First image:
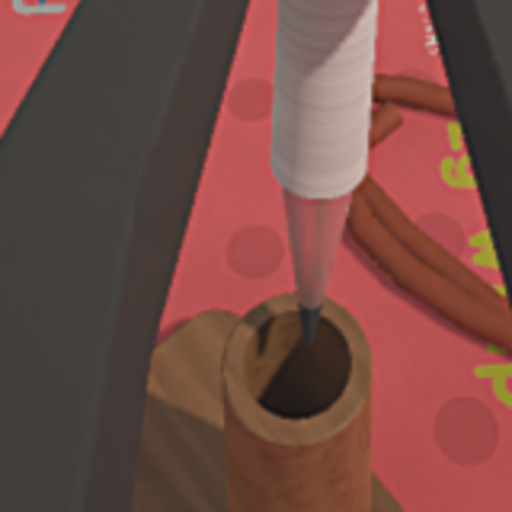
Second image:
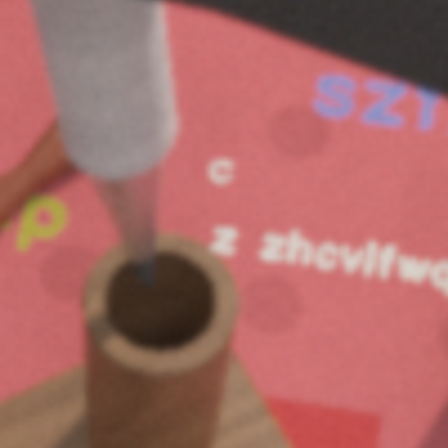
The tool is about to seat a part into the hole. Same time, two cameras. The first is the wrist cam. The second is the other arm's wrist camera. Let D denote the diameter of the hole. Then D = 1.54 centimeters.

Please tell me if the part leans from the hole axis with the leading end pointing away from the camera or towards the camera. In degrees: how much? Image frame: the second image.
4.3° towards

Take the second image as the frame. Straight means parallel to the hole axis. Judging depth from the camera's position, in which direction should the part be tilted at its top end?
Toward the camera's position

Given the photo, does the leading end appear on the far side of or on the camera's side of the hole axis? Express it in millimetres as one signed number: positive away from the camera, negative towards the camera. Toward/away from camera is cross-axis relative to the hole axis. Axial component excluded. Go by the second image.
+2

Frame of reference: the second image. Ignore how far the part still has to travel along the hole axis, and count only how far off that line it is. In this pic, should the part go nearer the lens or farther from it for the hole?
Nearer

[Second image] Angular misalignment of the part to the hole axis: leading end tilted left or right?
Right
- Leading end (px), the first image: x=308, y=340
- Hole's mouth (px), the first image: x=297, y=363
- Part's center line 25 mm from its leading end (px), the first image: x=316, y=196
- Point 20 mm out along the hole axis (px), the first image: x=295, y=267
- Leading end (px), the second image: x=147, y=282
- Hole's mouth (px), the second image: x=160, y=300
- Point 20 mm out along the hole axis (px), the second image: x=166, y=222
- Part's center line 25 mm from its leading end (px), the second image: x=125, y=164
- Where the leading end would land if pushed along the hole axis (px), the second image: x=147, y=287
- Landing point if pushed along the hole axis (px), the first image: x=308, y=347

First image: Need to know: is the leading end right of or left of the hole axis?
Right

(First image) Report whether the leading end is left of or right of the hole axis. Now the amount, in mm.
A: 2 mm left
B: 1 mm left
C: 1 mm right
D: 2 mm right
D
